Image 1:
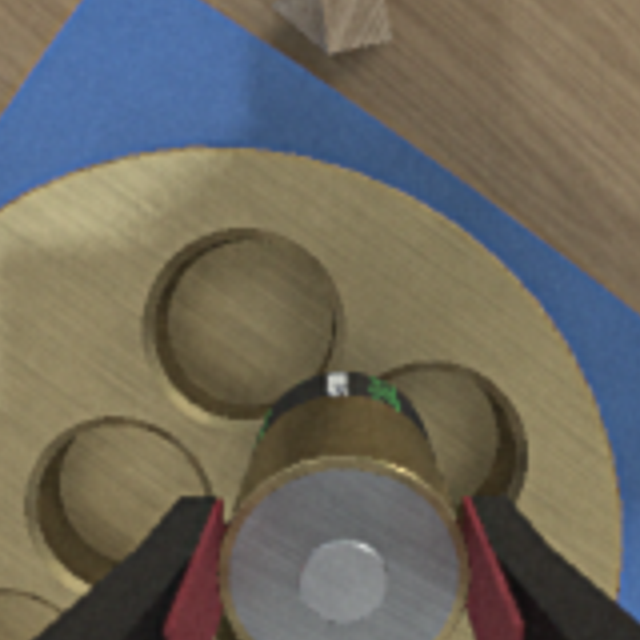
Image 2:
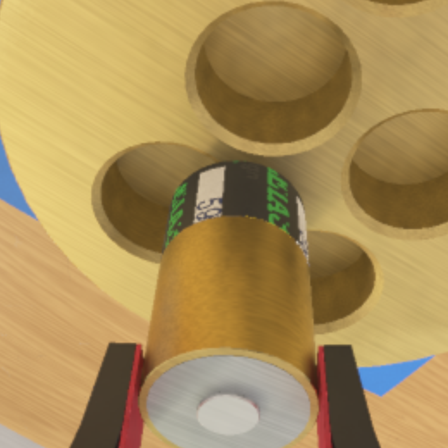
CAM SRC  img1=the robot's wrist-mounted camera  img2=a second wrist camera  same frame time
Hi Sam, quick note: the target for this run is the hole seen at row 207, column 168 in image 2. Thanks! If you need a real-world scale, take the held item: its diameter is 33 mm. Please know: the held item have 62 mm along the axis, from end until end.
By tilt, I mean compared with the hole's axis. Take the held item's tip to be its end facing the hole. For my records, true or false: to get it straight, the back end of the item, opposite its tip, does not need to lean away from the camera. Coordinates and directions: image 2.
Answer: False
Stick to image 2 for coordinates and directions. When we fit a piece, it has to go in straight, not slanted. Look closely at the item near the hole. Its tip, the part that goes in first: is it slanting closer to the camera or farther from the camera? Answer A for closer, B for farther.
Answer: B
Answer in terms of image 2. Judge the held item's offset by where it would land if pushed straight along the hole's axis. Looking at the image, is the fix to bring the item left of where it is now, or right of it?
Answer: The fix is to bring it left.
